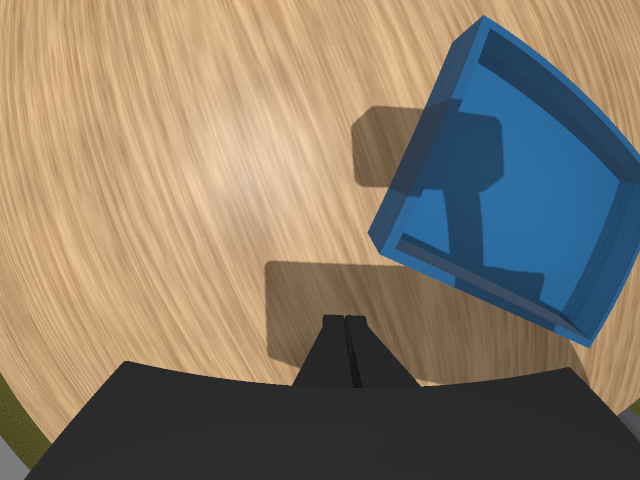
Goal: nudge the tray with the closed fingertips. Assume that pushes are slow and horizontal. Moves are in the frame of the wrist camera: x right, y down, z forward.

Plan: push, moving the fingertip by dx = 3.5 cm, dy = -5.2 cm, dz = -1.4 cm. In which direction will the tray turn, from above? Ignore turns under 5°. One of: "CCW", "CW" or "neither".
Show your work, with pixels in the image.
The push goes from (343, 328) to (436, 201).
In the image, it goes mostly up.
The center of mass is at (538, 202). Projected to the push's height, it's at (547, 204).
The push's line passes left of the center of mass.
Pushing up, left of the center of mass, turns it clockwise.
Answer: CW

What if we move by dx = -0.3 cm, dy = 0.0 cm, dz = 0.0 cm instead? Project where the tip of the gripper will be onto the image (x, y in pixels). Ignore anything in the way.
(336, 328)
